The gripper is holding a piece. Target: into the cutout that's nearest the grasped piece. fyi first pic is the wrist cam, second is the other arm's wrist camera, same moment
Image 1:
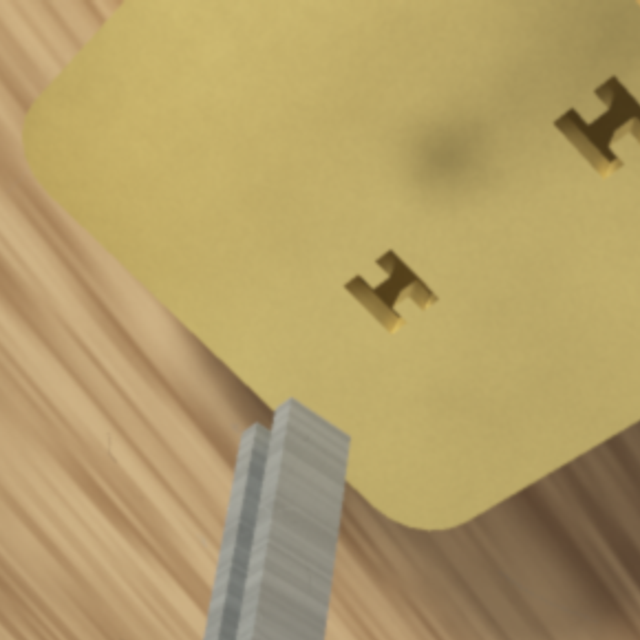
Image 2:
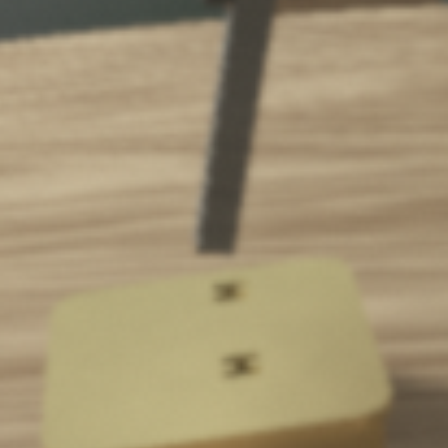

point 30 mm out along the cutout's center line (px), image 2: (227, 270)
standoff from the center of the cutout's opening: 37.8 mm
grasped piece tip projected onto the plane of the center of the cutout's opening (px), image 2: (231, 366)
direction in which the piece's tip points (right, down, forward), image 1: [0.14, -0.77, 0.62]
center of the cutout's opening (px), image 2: (241, 365)
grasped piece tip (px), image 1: (296, 435)
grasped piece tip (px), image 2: (213, 245)
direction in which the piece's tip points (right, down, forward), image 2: [-0.17, 0.81, 0.56]
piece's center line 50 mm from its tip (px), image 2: (242, 62)
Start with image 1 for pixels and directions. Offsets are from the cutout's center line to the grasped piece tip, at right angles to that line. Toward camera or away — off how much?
0.9 mm toward the camera.
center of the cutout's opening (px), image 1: (390, 292)
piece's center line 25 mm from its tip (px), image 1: (271, 592)
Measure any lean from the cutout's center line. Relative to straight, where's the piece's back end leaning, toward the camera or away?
It's leaning away from the camera.
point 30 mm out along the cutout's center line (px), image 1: (329, 413)
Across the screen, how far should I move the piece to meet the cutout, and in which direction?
2.5 mm to the right
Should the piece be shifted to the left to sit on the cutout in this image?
No
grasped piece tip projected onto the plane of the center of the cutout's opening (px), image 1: (377, 280)
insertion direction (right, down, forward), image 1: [0.33, -0.63, 0.70]
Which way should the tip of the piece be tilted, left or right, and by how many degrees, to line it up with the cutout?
Right, 13.9 degrees
